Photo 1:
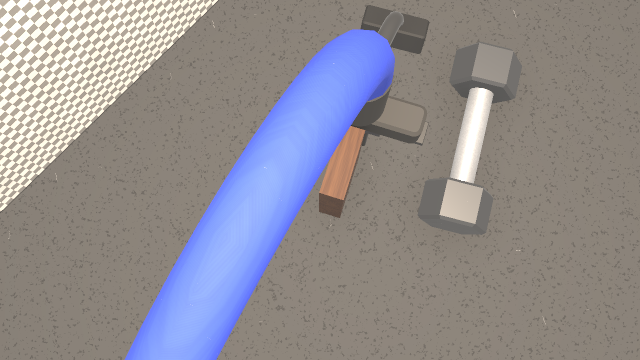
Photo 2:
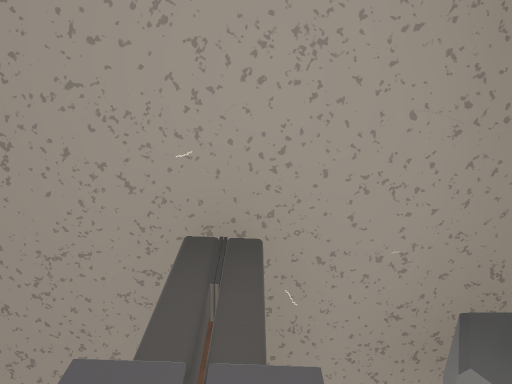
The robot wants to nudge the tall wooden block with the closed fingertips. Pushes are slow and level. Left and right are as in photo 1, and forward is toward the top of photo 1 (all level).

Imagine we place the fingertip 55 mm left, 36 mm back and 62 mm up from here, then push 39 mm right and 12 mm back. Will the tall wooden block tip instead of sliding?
Yes.
